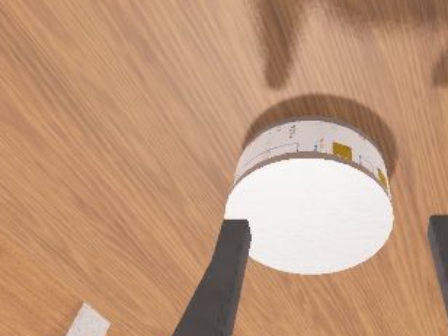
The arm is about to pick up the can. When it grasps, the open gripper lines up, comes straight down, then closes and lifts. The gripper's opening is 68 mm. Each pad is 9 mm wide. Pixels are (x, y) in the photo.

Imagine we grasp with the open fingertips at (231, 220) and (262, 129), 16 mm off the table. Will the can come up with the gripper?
No
